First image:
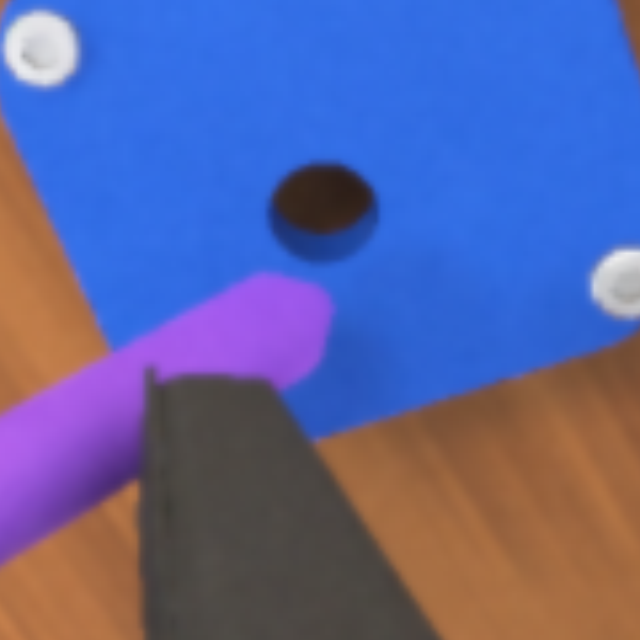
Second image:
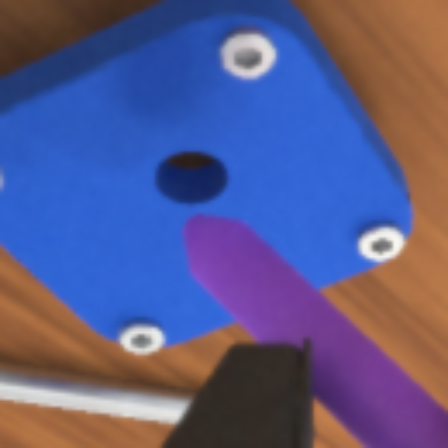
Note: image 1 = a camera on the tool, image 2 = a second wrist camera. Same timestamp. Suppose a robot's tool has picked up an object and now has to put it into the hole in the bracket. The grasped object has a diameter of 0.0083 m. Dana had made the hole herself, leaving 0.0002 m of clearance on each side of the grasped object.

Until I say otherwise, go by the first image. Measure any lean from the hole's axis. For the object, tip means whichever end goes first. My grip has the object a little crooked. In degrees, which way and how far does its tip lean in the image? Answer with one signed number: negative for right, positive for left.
-33°
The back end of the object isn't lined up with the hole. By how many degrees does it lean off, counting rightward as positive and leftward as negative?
-33°
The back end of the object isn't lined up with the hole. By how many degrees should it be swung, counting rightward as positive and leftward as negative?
+33°
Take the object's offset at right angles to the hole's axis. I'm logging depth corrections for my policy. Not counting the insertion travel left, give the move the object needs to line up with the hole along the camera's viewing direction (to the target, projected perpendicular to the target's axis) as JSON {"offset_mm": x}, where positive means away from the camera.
{"offset_mm": -3.0}
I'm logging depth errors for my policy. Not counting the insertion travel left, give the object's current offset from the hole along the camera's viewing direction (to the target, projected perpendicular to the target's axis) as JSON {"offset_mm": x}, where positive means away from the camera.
{"offset_mm": 3.0}
